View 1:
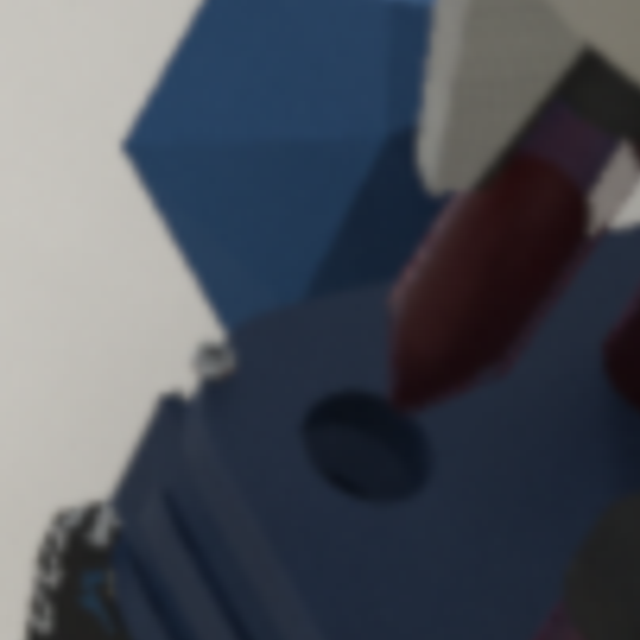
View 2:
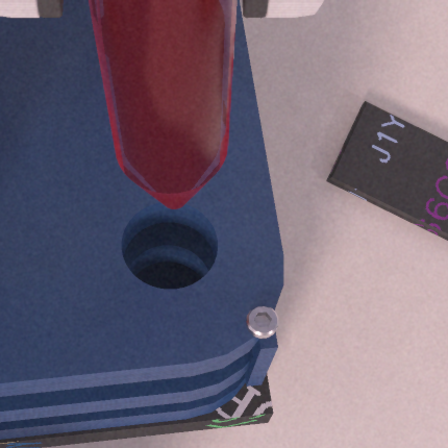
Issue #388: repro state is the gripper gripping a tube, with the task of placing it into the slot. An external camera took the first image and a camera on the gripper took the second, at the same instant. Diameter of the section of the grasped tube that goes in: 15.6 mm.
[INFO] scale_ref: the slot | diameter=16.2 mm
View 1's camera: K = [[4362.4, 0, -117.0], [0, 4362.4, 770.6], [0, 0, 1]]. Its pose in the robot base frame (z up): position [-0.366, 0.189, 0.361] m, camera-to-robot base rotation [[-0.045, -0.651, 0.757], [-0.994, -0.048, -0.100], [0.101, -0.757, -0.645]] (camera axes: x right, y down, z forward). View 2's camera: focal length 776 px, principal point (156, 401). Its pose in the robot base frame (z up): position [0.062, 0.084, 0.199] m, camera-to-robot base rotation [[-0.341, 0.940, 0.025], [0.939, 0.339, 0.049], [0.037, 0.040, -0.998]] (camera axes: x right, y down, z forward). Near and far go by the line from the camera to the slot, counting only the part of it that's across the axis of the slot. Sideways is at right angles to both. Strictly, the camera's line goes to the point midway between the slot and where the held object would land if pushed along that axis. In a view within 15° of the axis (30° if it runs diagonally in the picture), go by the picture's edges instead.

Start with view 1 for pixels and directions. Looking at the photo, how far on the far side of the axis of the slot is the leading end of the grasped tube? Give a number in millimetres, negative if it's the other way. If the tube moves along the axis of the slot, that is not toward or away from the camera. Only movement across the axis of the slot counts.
-2
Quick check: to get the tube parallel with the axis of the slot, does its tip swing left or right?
Right
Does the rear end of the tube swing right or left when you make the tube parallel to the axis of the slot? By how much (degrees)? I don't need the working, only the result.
Left, 3°
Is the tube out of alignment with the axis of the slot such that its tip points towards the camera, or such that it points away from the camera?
Towards
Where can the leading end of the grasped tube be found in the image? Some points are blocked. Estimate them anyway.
(404, 401)
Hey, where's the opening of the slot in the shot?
(368, 446)
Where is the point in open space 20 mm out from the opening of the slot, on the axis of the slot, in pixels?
(428, 341)
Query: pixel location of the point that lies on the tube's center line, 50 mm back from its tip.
(593, 117)
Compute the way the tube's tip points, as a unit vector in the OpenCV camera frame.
[-0.30, 0.53, 0.79]
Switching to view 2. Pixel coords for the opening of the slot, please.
(169, 244)
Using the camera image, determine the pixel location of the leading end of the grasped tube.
(174, 198)
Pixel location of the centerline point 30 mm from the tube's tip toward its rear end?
(166, 61)
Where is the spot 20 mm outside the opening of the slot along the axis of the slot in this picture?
(172, 179)
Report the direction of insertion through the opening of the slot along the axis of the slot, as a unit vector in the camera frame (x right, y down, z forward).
[0.00, 0.27, 0.96]
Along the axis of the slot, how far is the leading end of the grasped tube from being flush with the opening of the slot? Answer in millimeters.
11 mm
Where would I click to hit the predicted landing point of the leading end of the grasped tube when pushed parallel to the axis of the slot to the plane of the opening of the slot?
(172, 234)
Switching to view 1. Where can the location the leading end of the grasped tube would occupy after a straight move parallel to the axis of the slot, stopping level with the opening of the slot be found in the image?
(370, 460)
